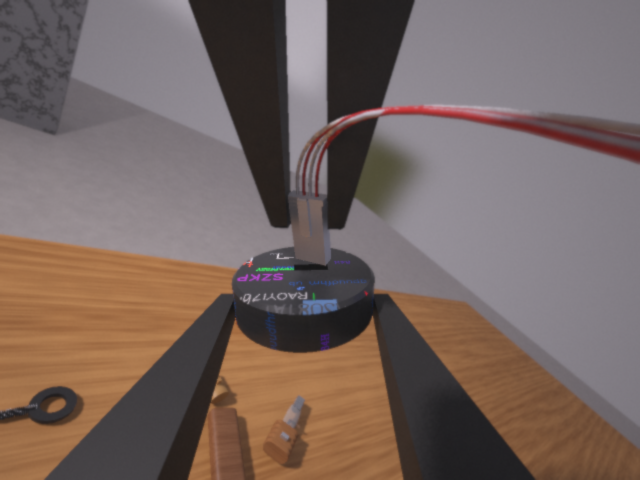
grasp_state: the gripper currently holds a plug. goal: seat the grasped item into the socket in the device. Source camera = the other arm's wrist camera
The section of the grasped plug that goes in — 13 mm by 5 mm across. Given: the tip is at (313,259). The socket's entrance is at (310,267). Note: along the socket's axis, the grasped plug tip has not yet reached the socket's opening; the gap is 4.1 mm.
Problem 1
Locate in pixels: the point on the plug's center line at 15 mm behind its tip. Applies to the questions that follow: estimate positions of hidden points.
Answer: (310,224)
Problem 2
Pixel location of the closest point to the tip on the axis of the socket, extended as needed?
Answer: (310,257)
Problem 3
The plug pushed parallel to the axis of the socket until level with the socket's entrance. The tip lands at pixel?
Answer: (313,268)
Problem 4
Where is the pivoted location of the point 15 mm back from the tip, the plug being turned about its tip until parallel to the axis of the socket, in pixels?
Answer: (312,222)
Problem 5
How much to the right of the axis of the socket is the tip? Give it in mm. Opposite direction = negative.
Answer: +1.1
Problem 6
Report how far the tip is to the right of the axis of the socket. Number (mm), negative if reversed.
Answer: +1.1
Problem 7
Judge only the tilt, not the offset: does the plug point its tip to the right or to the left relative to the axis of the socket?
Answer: right
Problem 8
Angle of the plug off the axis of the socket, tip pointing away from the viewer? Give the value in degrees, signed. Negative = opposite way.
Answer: +10
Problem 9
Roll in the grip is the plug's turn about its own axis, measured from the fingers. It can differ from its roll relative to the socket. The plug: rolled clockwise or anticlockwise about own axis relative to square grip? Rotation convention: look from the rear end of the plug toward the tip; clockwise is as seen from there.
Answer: clockwise
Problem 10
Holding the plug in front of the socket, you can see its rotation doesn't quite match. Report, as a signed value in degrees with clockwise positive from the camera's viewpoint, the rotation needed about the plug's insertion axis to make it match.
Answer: -30 degrees
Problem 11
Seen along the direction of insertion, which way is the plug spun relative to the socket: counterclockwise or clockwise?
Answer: It's spun clockwise.
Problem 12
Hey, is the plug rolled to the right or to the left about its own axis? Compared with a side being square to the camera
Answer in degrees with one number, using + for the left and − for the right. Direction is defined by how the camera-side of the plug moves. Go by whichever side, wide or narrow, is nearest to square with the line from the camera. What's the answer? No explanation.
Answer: +31
